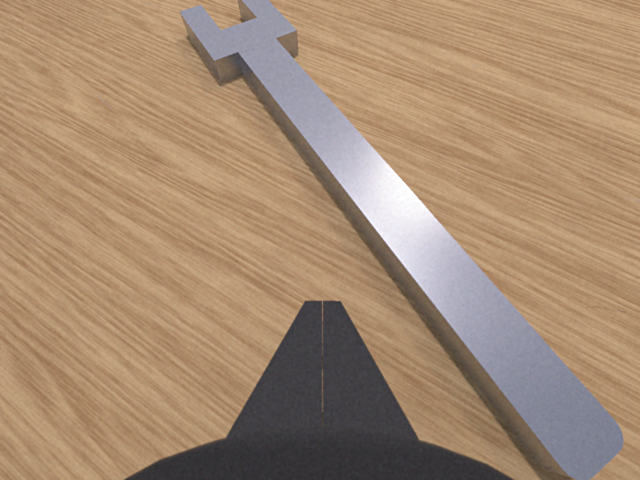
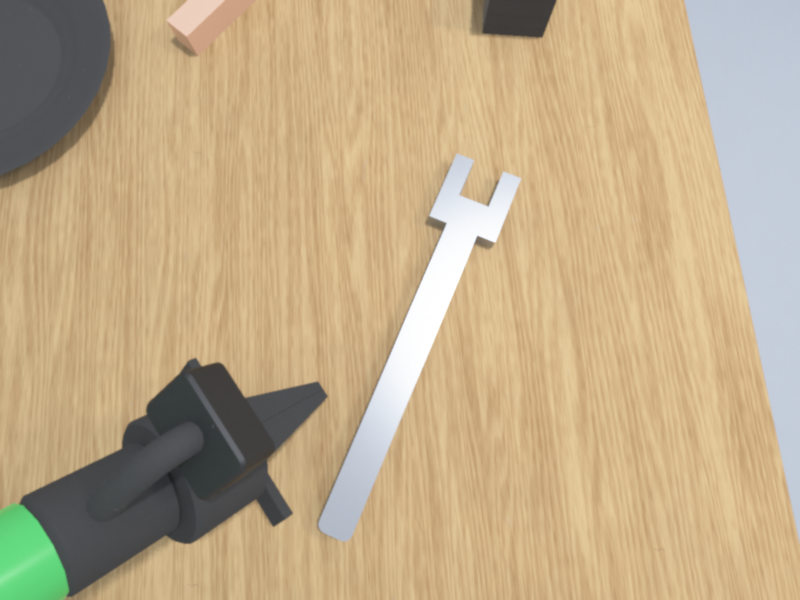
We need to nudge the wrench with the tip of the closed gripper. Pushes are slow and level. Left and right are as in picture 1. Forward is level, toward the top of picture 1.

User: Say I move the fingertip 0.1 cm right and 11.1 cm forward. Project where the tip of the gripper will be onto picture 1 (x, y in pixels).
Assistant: (324, 99)

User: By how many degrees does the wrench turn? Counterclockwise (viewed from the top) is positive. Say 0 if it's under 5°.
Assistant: 0

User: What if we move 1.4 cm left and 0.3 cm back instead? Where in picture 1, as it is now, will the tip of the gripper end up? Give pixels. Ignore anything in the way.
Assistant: (283, 324)

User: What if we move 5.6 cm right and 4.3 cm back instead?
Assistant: (510, 459)

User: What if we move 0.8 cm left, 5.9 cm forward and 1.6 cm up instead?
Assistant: (302, 157)
